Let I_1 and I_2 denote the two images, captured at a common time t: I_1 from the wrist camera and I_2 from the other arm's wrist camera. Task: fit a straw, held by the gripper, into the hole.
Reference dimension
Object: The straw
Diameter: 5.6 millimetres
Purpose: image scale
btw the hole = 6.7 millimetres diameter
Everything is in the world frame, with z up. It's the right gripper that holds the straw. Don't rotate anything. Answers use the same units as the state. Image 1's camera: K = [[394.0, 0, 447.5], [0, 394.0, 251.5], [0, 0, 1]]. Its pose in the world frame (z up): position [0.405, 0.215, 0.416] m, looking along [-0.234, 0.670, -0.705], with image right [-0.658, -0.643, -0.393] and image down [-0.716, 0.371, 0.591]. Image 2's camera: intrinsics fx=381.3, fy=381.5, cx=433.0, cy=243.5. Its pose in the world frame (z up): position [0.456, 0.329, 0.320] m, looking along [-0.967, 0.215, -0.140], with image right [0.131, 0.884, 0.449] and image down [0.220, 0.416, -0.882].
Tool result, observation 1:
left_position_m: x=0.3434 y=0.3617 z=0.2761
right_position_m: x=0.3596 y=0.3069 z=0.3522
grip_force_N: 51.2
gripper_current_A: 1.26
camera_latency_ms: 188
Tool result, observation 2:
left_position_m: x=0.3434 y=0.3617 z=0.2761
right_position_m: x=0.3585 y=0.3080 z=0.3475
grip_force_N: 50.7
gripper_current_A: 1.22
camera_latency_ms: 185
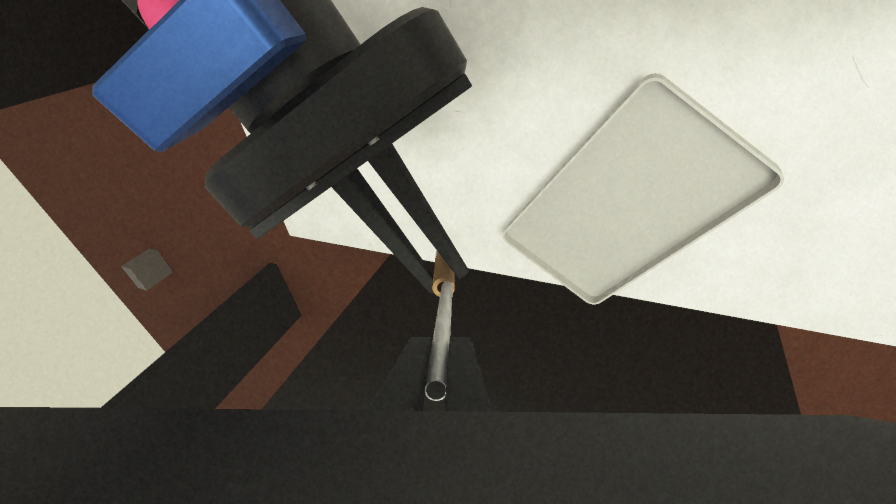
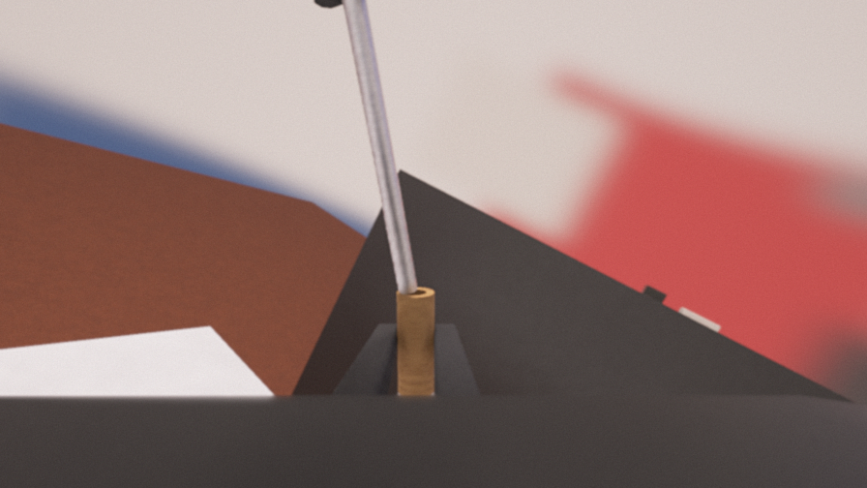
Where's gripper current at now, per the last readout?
1.22 A
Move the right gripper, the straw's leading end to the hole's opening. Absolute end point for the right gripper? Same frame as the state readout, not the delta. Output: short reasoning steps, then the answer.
Now at x=0.3585 y=0.3080 z=0.3475
Move by x=0.0004 y=0.0023 z=0.0002
x: 0.3585 + 0.0004 = 0.3589
y: 0.3080 + 0.0023 = 0.3103
z: 0.3475 + 0.0002 = 0.3477
Answer: x=0.3589 y=0.3103 z=0.3477
